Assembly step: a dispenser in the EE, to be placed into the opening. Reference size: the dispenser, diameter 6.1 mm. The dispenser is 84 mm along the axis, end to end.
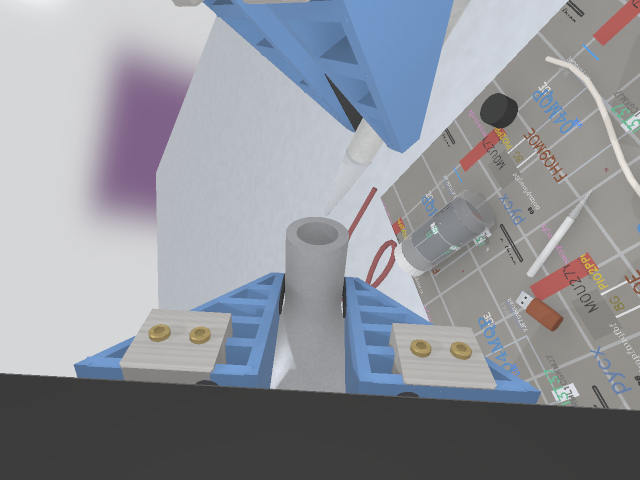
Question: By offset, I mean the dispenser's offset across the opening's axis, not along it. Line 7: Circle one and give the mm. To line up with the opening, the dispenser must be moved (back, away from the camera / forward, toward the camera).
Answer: Forward, toward the camera, 1.2 mm
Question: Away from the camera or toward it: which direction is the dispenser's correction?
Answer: Toward the camera.
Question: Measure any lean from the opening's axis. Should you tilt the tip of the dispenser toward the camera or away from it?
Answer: toward
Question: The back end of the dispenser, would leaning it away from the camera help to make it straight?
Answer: Yes
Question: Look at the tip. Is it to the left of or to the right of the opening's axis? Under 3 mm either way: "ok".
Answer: ok
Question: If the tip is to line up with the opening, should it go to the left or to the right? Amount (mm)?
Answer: left, 2.0 mm
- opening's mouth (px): (317, 233)
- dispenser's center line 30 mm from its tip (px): (368, 138)
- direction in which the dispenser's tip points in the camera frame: [-0.28, 0.47, 0.83]
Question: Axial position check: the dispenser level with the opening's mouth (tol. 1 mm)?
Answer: no
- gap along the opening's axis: 5.5 mm
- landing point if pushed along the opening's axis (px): (324, 231)
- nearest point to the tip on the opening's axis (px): (318, 215)
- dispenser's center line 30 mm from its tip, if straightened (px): (334, 101)
